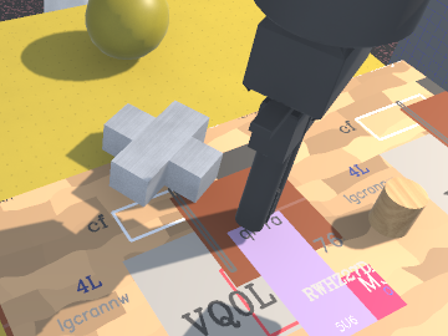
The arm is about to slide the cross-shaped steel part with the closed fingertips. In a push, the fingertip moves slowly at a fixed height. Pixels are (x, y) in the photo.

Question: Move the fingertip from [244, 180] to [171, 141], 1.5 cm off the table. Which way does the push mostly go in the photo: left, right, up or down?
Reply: left

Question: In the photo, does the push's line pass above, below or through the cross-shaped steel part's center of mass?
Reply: Above it

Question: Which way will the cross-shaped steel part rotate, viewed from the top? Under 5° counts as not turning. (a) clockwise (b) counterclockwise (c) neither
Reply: b
